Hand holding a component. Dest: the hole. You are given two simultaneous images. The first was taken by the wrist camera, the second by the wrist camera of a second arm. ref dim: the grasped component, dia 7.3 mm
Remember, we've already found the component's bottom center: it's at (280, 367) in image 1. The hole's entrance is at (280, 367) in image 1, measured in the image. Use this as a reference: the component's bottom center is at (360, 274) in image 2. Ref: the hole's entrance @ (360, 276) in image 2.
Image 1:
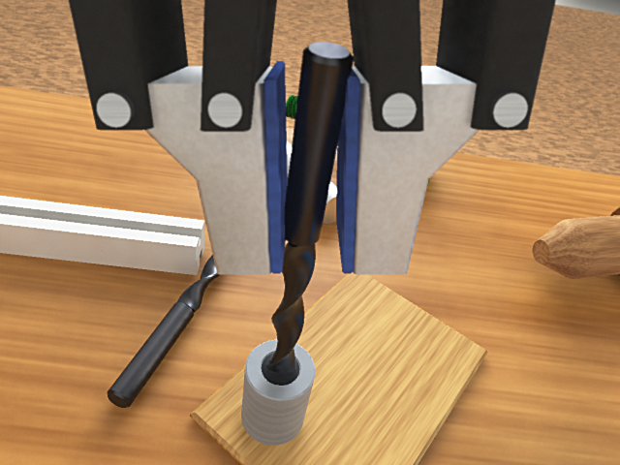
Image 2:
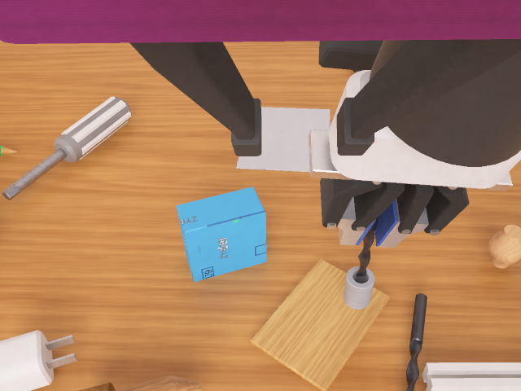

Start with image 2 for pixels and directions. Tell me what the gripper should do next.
It's lined up and straight, so slide it straight in.
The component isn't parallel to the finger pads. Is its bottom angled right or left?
Right
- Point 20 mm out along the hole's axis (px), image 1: (289, 315)
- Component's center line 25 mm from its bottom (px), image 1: (290, 299)
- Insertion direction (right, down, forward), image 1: [-0.13, 0.75, 0.64]
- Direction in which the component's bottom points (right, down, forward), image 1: [-0.13, 0.75, 0.65]
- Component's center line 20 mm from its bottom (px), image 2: (364, 253)
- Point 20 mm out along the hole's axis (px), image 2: (364, 256)
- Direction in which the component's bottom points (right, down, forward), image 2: [0.02, 0.72, 0.69]
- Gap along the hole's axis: 1.2 mm
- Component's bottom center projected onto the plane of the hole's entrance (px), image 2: (360, 275)
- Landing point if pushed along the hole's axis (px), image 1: (280, 370)
